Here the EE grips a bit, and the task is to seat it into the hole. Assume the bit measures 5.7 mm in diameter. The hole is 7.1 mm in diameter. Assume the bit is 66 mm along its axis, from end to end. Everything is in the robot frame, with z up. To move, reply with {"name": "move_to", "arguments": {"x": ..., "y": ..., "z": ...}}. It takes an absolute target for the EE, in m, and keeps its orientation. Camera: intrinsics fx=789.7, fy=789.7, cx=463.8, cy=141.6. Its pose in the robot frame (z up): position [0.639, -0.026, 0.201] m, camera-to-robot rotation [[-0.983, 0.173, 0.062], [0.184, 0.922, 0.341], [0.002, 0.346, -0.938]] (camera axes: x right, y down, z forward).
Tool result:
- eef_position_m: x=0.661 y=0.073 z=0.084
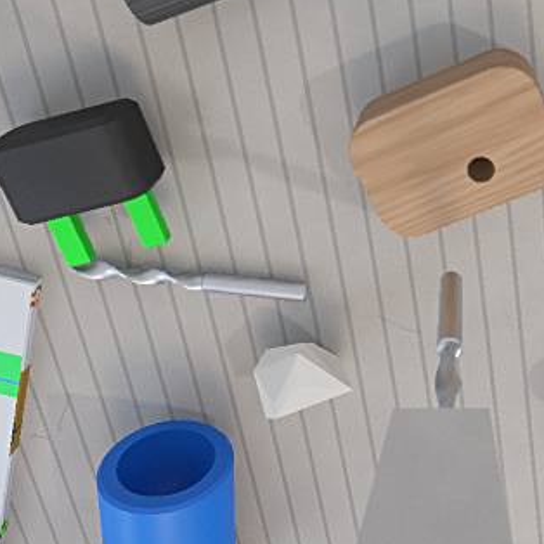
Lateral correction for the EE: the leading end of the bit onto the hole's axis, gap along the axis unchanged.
{"name": "move_to", "arguments": {"x": 0.649, "y": 0.049, "z": 0.084}}
